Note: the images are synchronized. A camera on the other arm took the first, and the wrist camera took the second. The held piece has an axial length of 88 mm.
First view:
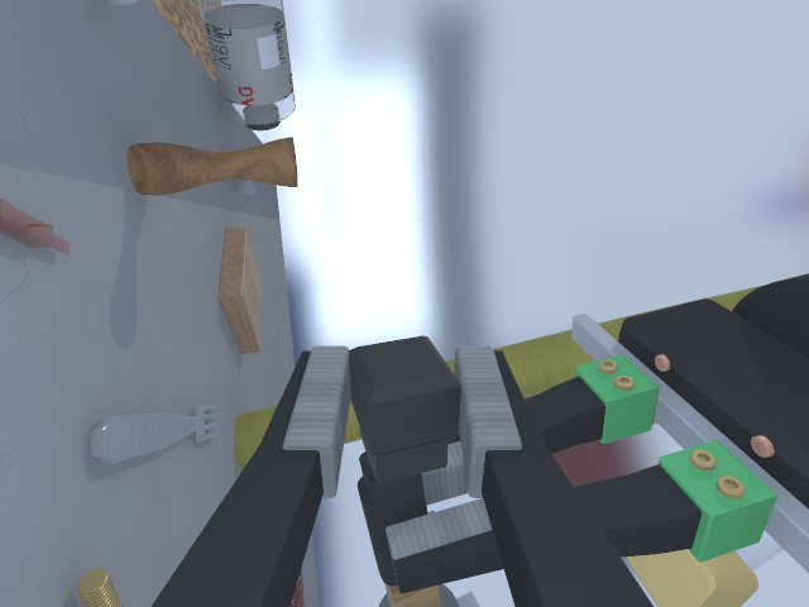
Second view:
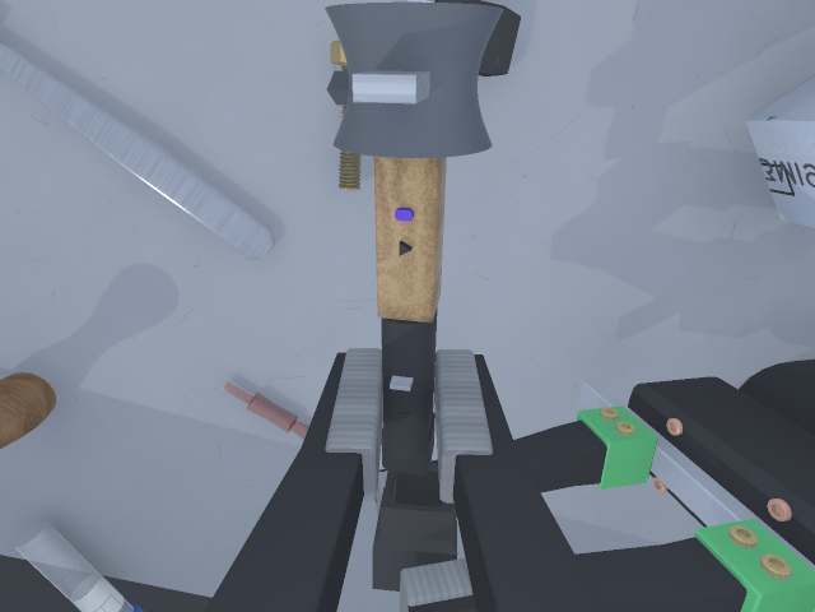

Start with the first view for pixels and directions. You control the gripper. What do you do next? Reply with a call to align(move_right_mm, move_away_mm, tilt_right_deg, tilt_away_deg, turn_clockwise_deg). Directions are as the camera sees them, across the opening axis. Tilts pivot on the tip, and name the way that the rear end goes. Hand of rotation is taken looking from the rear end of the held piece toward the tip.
align(3.6, -1.9, -7, -3, -6)
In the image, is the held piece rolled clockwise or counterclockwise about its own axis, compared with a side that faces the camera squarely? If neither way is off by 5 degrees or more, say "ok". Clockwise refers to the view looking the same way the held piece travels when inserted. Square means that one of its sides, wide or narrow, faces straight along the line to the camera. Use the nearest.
clockwise
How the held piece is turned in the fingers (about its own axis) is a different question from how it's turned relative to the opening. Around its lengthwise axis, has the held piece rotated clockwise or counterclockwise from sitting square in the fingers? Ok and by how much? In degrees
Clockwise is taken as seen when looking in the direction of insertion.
clockwise, 10 degrees
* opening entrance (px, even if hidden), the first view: [401, 449]
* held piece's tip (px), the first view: [385, 461]
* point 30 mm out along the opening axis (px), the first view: [401, 539]
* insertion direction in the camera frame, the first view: [0.00, -0.89, -0.45]
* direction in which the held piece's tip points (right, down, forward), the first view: [-0.12, -0.86, -0.50]
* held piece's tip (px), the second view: [408, 456]
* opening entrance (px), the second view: [419, 485]
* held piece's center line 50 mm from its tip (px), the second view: [411, 253]
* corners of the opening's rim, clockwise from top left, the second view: [396, 466], [444, 470], [444, 505], [391, 501]
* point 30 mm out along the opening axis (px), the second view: [425, 367]
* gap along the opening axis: 5.4 mm
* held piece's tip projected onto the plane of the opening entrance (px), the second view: [407, 475]
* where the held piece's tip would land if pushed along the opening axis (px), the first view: [385, 443]
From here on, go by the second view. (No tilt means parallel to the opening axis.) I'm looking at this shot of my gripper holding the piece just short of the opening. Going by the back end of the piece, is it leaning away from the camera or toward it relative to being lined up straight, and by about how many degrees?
Toward the camera, 7°
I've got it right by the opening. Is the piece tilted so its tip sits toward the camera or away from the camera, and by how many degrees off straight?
Tip away from the camera, 7°
